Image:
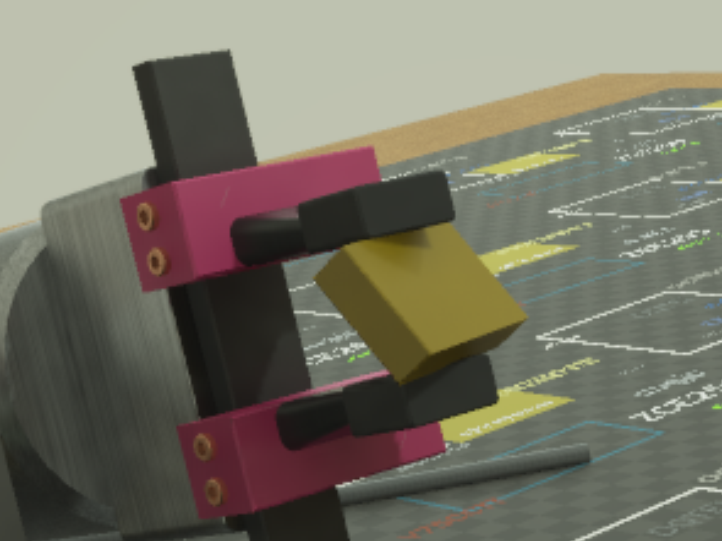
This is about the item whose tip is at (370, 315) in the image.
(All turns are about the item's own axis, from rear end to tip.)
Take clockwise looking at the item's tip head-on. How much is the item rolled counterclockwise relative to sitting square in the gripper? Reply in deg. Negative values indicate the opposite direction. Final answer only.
28
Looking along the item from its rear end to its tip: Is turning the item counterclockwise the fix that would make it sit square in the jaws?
yes
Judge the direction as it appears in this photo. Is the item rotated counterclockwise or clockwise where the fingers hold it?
counterclockwise
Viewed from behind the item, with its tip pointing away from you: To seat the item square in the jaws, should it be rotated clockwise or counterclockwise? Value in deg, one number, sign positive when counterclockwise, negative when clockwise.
28
